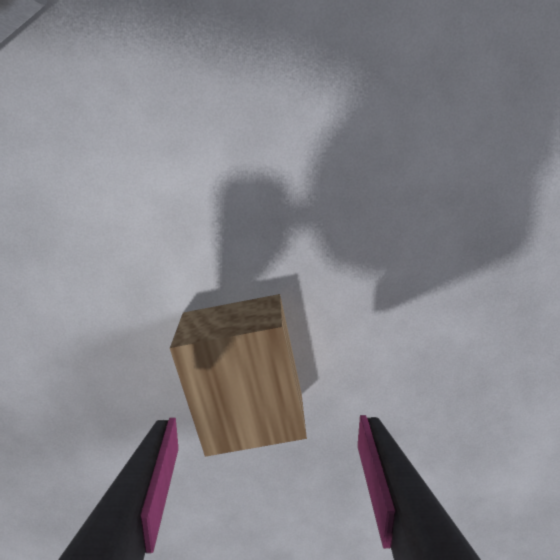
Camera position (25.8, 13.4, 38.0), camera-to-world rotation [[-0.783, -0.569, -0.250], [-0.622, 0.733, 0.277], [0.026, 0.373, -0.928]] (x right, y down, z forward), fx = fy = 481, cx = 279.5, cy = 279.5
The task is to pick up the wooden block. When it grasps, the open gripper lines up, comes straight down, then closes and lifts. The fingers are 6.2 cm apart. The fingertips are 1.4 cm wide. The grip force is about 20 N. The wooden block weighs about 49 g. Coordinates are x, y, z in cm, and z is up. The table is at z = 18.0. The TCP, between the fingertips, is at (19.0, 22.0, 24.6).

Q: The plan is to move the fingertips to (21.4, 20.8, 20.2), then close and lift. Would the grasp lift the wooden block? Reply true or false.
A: false

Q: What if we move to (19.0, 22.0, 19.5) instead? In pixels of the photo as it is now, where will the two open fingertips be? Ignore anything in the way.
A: (197, 355) and (337, 353)

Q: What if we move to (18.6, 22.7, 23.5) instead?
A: (182, 430) and (349, 427)

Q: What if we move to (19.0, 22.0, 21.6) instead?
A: (190, 381) and (344, 380)

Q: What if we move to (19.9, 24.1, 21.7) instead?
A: (144, 406) and (297, 404)

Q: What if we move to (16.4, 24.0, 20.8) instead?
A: (217, 433) and (357, 431)

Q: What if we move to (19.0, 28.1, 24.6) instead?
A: (87, 536) and (251, 533)

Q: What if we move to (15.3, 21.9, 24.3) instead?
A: (267, 472) and (434, 470)
